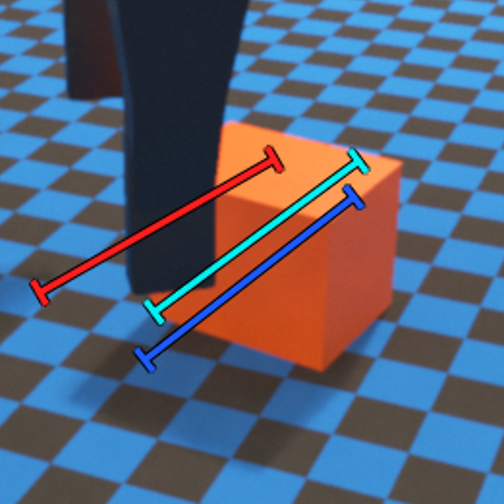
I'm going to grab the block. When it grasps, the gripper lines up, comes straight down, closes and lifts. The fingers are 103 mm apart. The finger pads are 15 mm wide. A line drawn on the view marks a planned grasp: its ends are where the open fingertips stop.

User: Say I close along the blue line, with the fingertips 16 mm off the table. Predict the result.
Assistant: It's held firmly, and lifts cleanly.
